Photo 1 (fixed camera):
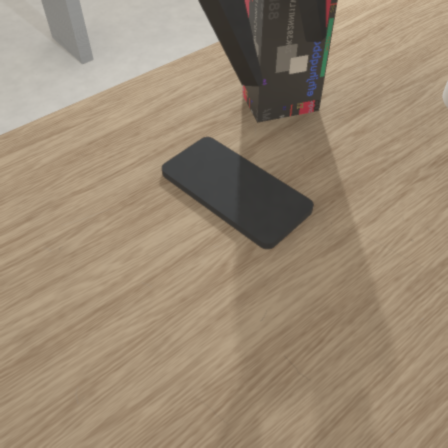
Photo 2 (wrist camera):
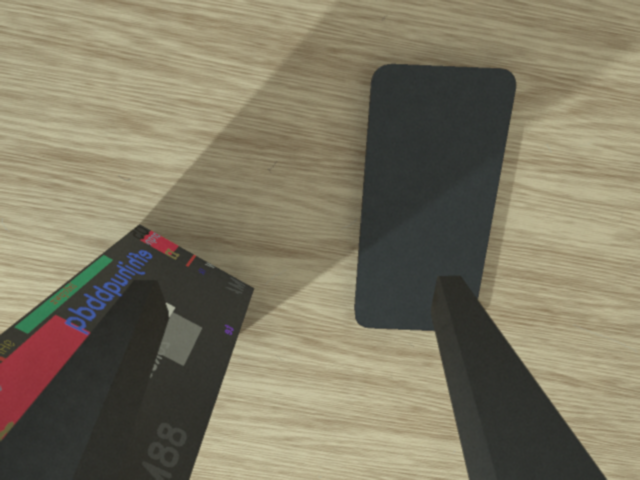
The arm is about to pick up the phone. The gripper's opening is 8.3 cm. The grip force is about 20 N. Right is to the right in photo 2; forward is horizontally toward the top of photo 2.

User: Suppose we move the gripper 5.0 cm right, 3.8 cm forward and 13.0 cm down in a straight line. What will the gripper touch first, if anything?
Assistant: The phone
